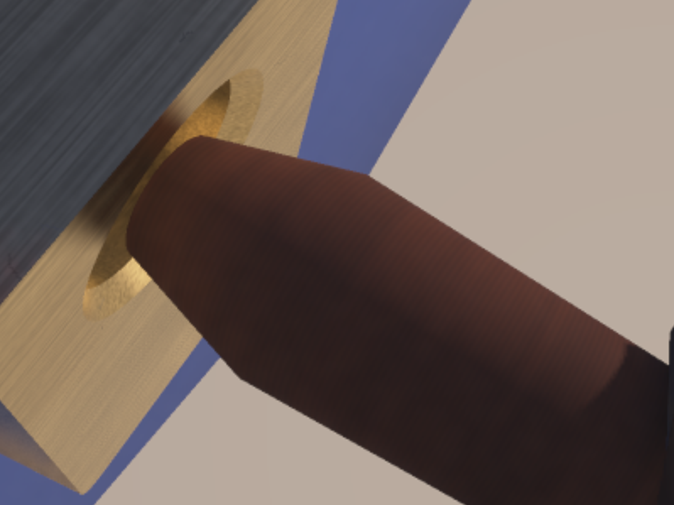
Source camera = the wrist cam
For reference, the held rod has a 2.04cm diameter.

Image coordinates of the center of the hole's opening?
(178, 196)
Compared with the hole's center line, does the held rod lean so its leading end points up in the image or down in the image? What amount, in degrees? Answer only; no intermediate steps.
Down, 1°
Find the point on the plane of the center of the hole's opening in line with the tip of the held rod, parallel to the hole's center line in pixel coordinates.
(161, 190)
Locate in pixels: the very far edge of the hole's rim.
(200, 210)
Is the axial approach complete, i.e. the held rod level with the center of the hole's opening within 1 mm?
Yes
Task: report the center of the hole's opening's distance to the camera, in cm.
9.6 cm
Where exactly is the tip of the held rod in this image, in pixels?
(171, 196)
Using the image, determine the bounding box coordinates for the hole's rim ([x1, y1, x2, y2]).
[98, 88, 251, 302]
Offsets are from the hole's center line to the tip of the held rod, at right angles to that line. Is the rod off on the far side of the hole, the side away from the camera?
No
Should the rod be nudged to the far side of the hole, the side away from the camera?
Yes
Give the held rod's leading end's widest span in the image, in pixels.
140 px
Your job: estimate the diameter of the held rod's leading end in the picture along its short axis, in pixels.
51 px
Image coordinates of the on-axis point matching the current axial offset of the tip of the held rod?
(187, 201)
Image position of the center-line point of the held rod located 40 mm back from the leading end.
(584, 443)
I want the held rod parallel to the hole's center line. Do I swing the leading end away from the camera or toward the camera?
Toward
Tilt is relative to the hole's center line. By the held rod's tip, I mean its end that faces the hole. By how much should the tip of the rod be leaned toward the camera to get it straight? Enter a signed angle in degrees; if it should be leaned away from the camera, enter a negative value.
7°
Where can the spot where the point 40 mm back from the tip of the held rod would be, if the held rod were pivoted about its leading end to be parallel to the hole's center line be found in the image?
(571, 446)
